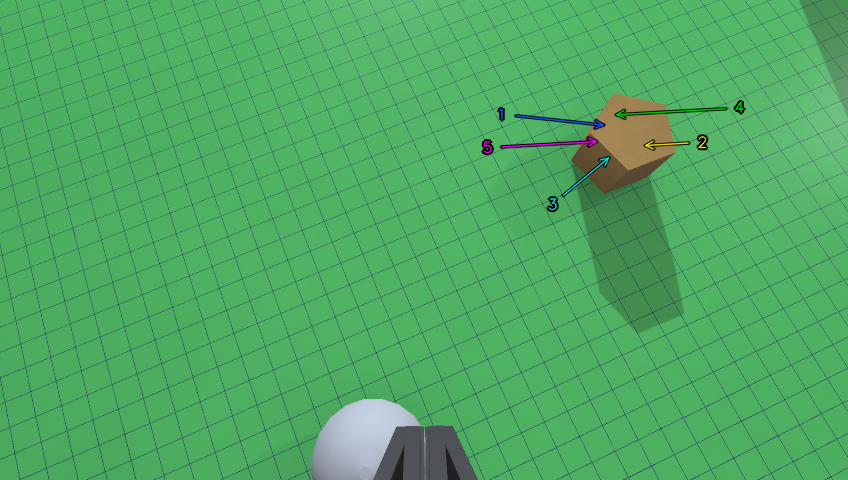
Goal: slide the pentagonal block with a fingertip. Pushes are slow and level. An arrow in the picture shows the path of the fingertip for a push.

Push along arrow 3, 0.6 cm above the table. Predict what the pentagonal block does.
It slides along with almost no turn.
